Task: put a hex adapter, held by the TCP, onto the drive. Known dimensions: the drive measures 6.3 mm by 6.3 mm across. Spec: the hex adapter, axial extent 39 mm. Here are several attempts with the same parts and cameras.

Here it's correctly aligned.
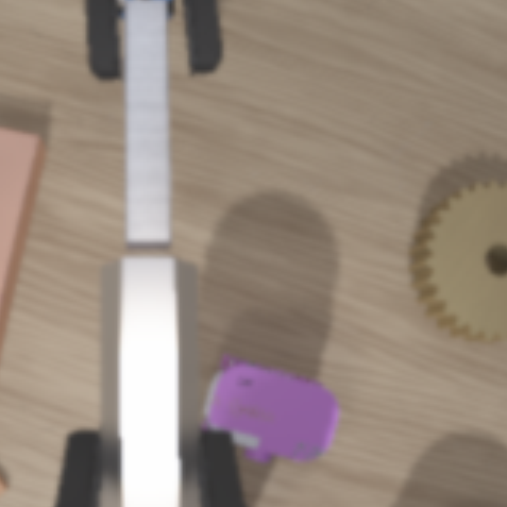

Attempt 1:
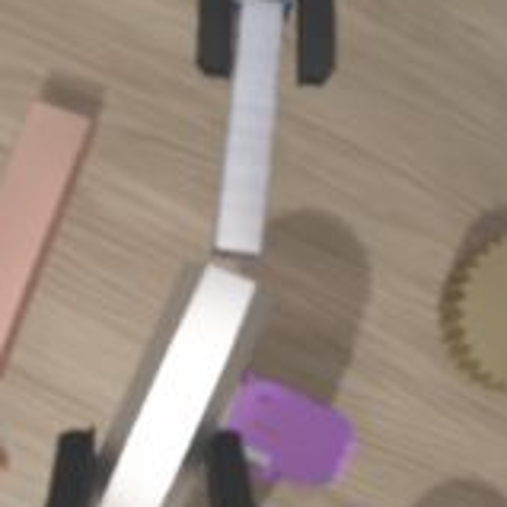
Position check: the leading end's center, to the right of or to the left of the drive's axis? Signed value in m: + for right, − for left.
-0.0004

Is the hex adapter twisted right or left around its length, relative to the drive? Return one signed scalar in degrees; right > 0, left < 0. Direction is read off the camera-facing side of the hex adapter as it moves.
-1

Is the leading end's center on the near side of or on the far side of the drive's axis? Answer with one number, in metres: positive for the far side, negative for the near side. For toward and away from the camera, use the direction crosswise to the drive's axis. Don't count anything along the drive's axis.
+0.0044

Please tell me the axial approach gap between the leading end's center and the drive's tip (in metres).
0.0026 m

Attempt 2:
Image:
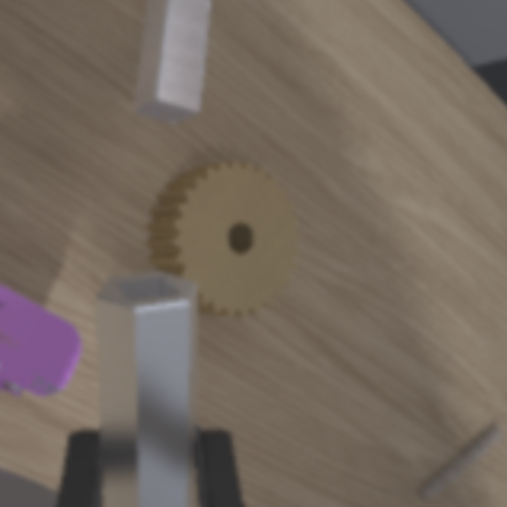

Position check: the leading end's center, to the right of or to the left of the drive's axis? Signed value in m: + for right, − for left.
+0.0003

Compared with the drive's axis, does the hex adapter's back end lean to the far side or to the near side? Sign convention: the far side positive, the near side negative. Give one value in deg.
+29

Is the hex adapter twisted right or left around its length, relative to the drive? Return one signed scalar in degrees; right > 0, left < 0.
-10

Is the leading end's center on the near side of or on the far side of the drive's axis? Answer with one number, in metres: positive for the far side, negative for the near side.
+0.0046

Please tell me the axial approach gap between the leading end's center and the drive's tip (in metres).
0.0217 m

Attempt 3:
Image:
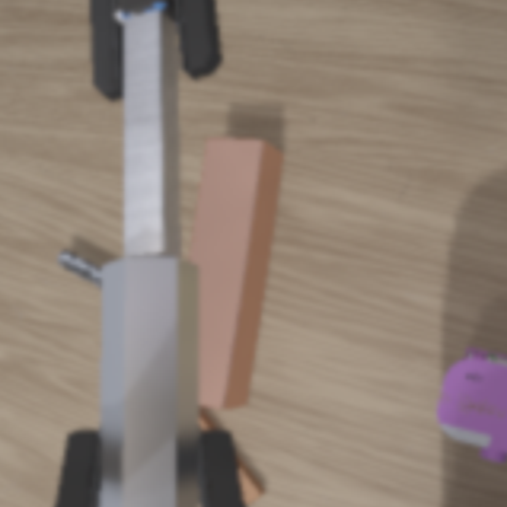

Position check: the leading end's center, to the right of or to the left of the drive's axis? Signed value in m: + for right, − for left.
-0.0003

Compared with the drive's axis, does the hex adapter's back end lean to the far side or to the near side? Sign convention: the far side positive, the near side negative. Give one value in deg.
0

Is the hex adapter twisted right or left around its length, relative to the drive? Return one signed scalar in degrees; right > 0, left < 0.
+27

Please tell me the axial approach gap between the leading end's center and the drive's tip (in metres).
0.0011 m

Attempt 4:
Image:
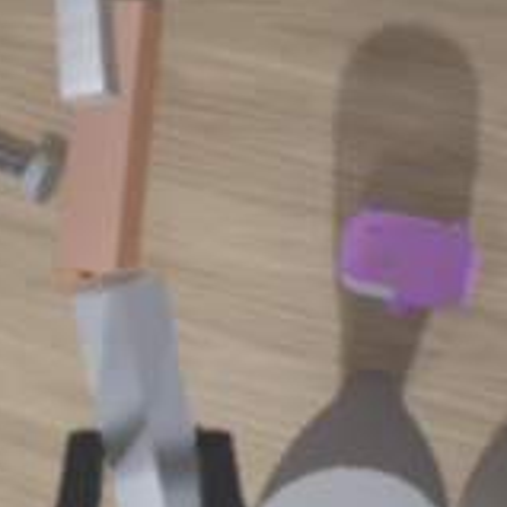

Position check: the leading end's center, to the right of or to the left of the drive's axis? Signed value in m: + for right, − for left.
+0.0014

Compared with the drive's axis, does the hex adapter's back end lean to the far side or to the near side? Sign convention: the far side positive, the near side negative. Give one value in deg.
+13

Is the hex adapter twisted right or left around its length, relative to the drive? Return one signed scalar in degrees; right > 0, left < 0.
-6

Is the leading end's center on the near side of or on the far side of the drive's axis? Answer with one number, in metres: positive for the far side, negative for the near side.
-0.0002

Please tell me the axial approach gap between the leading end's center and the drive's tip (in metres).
0.0240 m

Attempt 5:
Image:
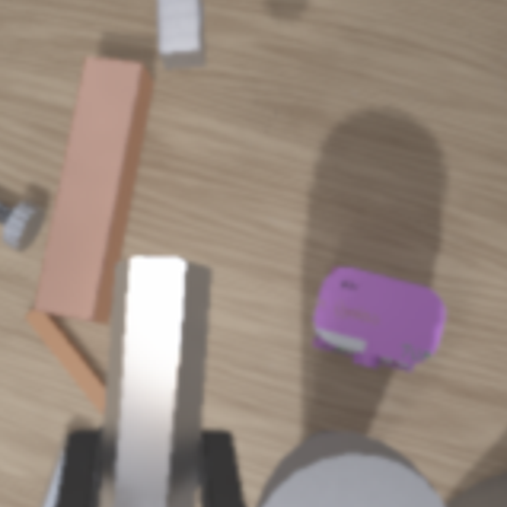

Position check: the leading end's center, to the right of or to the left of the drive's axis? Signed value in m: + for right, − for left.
-0.0034

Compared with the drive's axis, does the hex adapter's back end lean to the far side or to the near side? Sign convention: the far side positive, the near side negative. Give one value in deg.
+2

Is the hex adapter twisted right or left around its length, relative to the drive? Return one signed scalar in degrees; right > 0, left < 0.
+3

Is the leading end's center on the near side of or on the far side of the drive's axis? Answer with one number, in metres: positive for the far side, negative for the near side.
-0.0010

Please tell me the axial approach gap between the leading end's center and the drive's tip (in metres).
0.0314 m

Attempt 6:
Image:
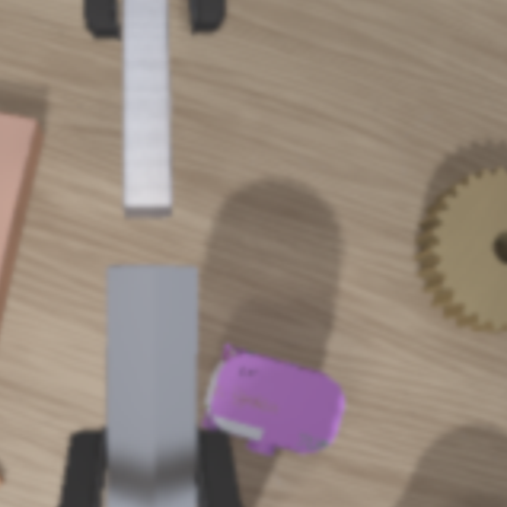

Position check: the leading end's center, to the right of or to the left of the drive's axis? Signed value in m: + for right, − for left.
+0.0003

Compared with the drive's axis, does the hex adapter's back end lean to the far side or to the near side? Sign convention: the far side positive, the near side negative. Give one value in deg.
+9

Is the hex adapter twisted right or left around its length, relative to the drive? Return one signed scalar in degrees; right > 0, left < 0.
-25

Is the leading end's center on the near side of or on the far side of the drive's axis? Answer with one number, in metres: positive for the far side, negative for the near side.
+0.0044

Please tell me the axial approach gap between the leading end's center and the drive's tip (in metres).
0.0064 m

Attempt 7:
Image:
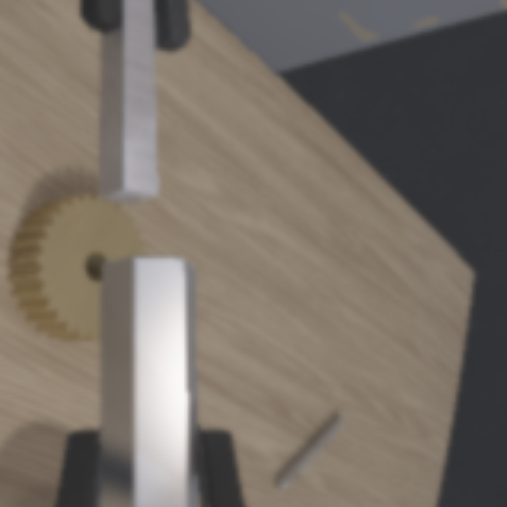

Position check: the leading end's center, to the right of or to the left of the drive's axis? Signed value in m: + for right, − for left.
+0.0029

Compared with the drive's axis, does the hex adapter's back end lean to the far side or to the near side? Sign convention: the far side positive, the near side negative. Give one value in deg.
0

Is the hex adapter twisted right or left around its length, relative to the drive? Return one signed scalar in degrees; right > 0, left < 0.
-28

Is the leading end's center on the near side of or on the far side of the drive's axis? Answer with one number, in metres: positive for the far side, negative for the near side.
-0.0035

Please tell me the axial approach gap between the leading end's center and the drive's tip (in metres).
0.0107 m
